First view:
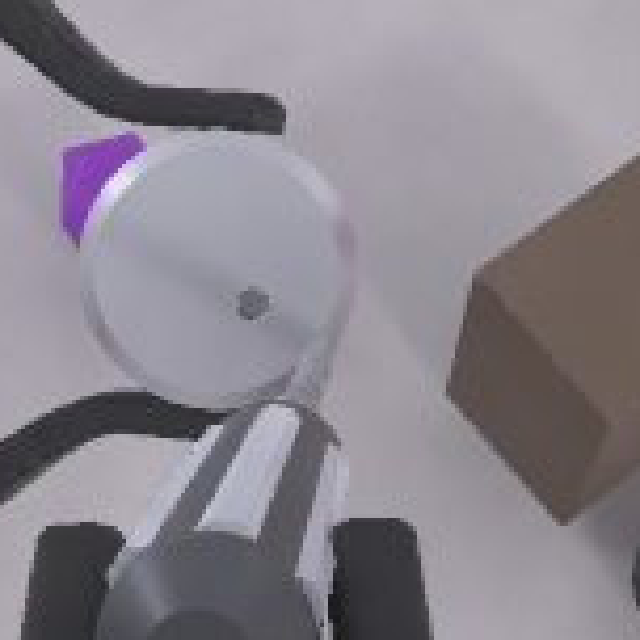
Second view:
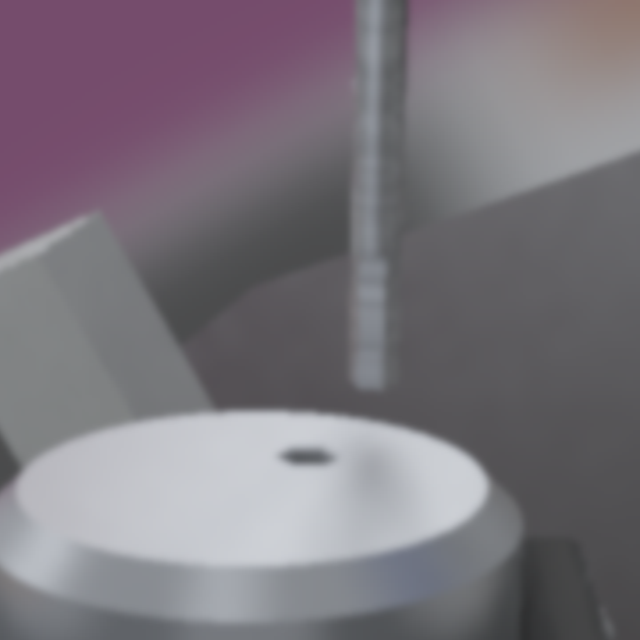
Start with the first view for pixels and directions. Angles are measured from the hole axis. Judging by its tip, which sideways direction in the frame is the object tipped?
Right

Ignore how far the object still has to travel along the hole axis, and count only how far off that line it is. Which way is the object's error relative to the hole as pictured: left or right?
Right

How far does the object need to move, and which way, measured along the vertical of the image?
6 mm toward the top
